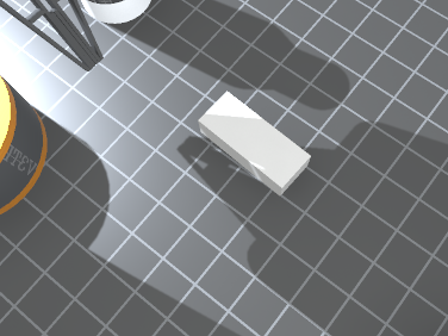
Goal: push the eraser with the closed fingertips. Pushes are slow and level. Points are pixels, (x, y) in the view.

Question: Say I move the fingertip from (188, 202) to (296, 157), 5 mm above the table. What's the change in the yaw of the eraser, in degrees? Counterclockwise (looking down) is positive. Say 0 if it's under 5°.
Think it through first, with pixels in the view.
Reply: In the view, it goes mostly right.
The center of mass is at (253, 143).
The push's line passes below the center of mass.
Pushing right, below the center of mass, turns it counterclockwise.
Answer: 42
